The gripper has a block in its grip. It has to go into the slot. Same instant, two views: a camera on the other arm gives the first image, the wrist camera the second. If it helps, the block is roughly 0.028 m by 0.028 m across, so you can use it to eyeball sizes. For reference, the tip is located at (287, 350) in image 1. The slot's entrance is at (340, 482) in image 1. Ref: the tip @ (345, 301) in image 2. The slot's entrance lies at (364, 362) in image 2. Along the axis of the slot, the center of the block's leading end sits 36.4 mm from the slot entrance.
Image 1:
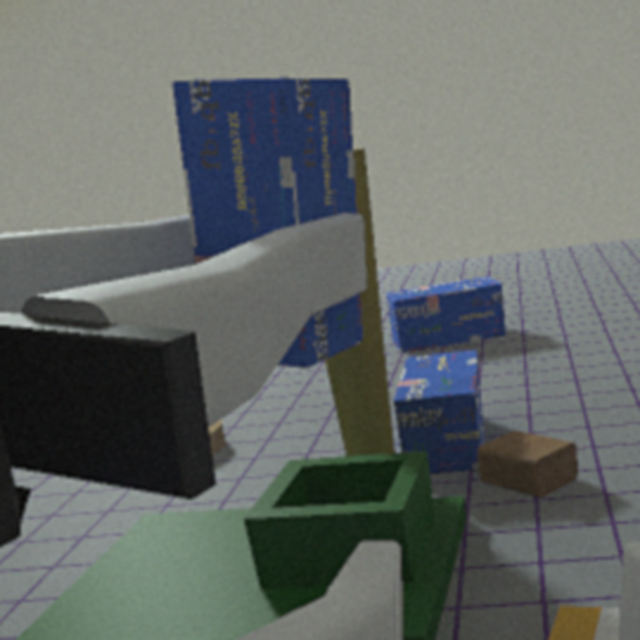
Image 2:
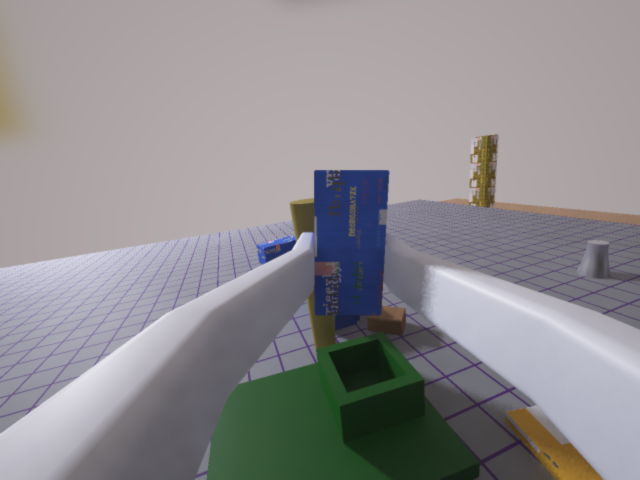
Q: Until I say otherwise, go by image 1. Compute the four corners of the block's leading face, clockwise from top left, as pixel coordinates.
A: (210, 358), (270, 333), (360, 342), (307, 368)
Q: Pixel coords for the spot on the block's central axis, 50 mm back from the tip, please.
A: (267, 127)
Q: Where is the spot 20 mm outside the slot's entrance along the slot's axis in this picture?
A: (327, 410)
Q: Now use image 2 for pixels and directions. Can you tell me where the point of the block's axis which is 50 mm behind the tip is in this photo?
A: (347, 193)
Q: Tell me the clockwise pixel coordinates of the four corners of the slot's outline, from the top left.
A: (327, 352), (378, 338), (407, 374), (347, 392)
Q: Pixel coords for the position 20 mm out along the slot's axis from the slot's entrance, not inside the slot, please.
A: (361, 328)
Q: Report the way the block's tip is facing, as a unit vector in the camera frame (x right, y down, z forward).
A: [0.00, 0.97, 0.23]
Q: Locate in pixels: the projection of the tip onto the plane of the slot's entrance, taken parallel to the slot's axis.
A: (350, 366)
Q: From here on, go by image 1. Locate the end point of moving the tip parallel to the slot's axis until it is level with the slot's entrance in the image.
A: (313, 484)
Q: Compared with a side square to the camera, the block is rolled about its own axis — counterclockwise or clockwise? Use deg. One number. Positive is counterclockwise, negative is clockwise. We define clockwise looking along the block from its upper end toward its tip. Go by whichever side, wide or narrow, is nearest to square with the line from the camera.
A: -33
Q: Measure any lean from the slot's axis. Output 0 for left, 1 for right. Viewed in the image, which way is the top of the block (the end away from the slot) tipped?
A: 1
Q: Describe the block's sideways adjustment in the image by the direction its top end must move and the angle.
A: Left, 6°
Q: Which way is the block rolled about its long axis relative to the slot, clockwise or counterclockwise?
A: Clockwise
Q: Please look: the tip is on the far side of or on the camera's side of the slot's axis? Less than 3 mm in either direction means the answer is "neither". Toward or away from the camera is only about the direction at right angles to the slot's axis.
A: neither
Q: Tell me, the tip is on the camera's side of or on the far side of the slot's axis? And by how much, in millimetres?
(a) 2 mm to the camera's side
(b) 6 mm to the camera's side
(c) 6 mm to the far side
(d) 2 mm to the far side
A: d
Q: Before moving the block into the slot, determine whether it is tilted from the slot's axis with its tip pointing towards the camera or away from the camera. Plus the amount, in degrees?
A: Away, 2 deg
